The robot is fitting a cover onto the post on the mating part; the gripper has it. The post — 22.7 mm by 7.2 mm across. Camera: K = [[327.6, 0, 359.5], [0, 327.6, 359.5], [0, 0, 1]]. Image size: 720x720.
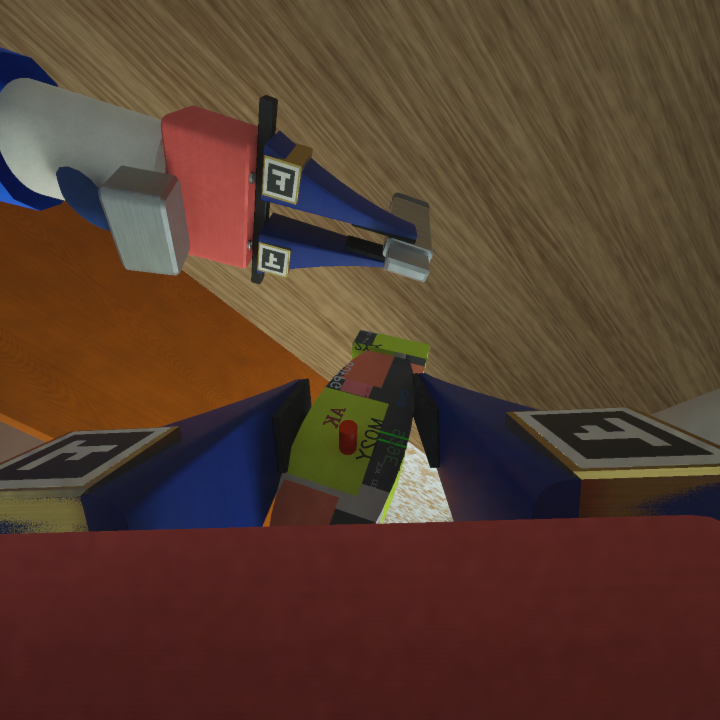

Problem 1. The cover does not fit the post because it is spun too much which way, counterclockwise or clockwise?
counterclockwise
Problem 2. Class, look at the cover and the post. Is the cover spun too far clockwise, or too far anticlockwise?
anticlockwise
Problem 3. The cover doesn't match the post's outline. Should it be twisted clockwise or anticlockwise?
clockwise
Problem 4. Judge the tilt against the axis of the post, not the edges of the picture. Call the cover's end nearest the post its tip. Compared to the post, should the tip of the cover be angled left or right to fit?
Left.
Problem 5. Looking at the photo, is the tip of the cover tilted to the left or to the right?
To the right.
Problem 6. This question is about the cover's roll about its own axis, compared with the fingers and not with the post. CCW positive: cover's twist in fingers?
-6°
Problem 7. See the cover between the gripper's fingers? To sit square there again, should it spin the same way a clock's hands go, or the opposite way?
It should spin the opposite way to a clock's hands, by 6°.
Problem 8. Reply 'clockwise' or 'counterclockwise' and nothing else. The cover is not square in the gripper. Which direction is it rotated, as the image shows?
clockwise
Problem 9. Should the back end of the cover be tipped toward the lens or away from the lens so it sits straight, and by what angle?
Away from the lens, 3°
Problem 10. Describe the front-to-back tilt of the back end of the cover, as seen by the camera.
Leaning toward the camera
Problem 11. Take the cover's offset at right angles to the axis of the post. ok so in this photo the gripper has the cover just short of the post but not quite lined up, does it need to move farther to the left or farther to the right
farther to the right
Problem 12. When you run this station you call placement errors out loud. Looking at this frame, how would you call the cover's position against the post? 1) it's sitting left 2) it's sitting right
1
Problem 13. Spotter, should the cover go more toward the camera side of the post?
Yes
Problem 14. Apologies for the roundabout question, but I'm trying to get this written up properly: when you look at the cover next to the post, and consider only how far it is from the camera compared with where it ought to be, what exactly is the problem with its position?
It's too far from the camera
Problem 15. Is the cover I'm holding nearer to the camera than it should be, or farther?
It's farther than it should be.
